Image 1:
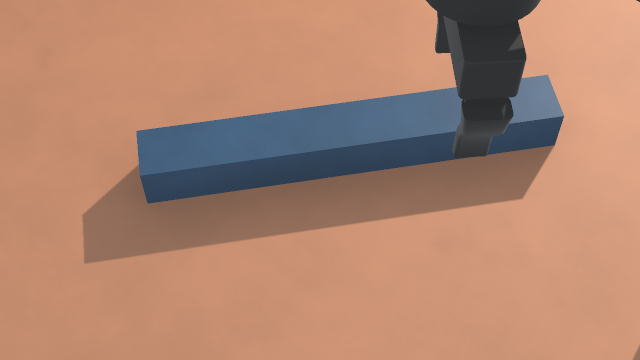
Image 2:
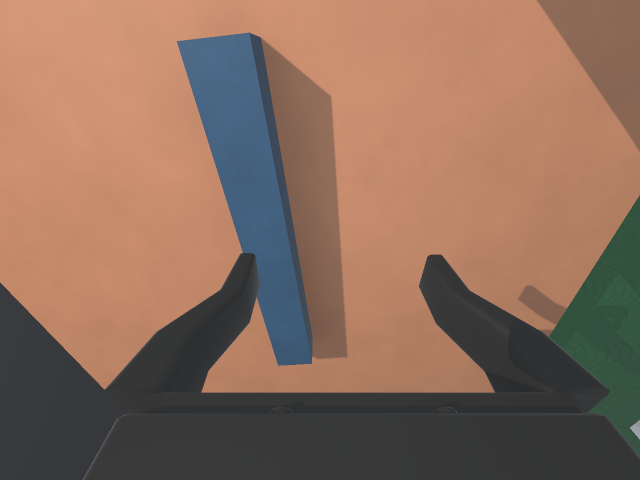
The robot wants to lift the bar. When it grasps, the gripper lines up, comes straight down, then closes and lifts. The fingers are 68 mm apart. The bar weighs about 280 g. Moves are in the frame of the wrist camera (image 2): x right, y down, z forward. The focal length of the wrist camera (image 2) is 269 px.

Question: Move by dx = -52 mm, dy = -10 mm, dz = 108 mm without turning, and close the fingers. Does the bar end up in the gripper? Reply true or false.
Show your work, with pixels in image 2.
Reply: Open fingertips: (224, 243) and (308, 243)
Their height above the table: 13 mm
Way in: clear.
The fingers overlap it by 19 mm from their tips.
Width at the pads: 36 mm
Once gripped, the pads press on it about 5° from head-on.
Weight: about 280 g
Center of mass: (272, 249), 4 mm horizontally from the middle of where it's gripped
The pads can hold that.
Answer: true

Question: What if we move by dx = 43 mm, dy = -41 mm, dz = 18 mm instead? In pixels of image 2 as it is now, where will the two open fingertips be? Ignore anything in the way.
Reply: (356, 180) and (497, 182)
